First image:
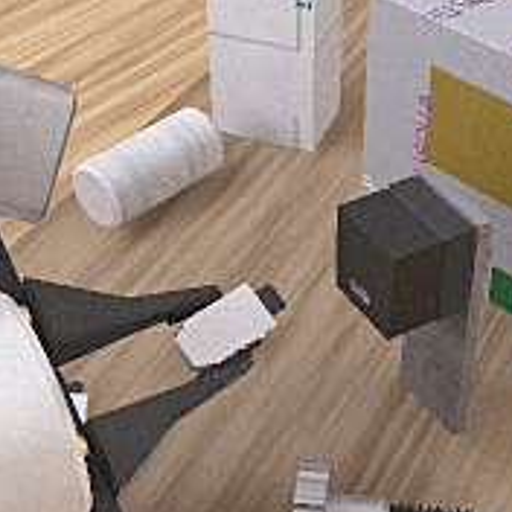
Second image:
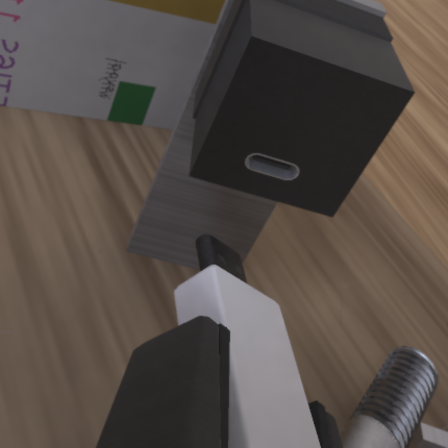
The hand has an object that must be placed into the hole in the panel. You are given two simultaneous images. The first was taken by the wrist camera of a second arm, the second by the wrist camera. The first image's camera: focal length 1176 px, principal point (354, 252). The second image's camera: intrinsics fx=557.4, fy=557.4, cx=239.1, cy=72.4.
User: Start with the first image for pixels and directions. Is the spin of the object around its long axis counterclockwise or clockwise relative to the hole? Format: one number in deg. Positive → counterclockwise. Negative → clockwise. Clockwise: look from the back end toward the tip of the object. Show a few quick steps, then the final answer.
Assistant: Across its tip, its midline runs from (268, 283) to (286, 307)
Matched to the hole, that would run from (267, 288) to (287, 302)
So it's rolled about 32° clockwise
=> -32

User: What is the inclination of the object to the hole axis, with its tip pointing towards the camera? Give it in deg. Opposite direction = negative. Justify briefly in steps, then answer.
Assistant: If it were straight, the object would be seen about 68° from end-on
It's seen about 60° from end-on
Its back end leans 68 - 60 = 8° towards the camera, so its tip points away from the camera
=> -8

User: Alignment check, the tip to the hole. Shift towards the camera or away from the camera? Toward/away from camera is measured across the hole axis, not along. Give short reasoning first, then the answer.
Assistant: The first image: tip at (277, 295), hole at (359, 291)
The second image: tip at (218, 248), hole at (272, 166)
Let g be the gap along the axis, d the offset away from the first image's camera, and s the offset downward in the first image
s ≈ -7.4 mm
In the first image it looks 21.5 mm out along the axis: 0.9 g + 0.43 d + 0.01 s = 21.5
In the second image it looks -8.0 mm across the axis (right is positive): -0.94 d + 0.34 s = -8.0
Solving: g = 21.2 mm, d = 5.8 mm
=> towards

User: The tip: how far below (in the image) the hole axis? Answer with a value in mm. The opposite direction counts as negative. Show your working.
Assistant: Tip at (277, 295), hole at (359, 291)
Gap along the axis ≈ 21.1 mm
Pushed straight in, it lands at (341, 269)
Its miss has a component of 26.2 px up in the image
Scale that way ≈ 3.55 px/mm
Offset = 26.2 / 3.55 = 7.4 mm
=> -7.4
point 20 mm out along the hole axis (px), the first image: (297, 315)
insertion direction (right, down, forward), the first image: [0.84, -0.32, 0.43]
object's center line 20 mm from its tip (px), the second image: (252, 407)
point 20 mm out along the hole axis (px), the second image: (279, 263)
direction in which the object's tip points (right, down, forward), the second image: [-0.21, -0.58, 0.79]
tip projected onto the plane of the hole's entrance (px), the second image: (222, 147)

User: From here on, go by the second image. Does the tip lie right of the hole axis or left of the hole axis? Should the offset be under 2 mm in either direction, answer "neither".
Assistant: left

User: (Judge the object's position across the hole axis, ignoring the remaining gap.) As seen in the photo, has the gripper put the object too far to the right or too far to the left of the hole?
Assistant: It has put it too far to the left.

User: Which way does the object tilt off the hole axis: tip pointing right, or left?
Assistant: left

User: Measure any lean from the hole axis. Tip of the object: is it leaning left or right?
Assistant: Left.
